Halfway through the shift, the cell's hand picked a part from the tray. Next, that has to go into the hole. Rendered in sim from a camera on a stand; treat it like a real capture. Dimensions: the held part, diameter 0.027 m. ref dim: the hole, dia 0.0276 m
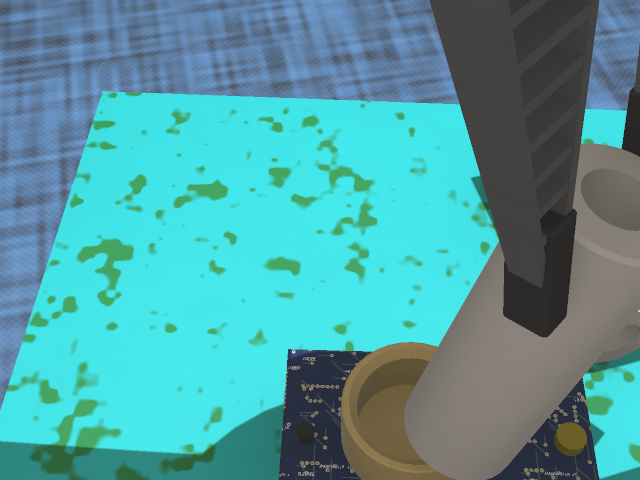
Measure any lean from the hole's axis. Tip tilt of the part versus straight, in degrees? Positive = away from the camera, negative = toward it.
-4°
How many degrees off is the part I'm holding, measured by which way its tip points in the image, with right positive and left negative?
-12°
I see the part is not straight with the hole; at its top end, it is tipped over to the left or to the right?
It is tipped to the right.
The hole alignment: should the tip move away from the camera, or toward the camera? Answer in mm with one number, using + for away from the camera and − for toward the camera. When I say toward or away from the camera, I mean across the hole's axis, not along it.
5.9
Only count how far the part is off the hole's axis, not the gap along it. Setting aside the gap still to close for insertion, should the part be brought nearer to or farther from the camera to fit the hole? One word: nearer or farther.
farther
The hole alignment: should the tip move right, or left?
Left
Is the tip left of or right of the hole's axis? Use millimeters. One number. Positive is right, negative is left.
11.5
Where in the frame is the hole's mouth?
[414, 403]
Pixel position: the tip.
[460, 426]
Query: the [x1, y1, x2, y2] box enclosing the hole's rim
[357, 354, 471, 456]
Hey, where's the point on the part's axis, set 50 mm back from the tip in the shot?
[547, 302]
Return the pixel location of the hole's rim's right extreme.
[471, 415]
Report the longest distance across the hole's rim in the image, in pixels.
115 px
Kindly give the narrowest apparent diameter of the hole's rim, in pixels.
101 px
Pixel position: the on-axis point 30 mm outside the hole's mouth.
[424, 336]
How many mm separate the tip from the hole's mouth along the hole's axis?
4.8 mm
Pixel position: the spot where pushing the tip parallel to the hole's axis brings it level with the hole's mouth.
[458, 435]
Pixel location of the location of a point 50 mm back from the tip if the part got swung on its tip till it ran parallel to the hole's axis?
[490, 303]
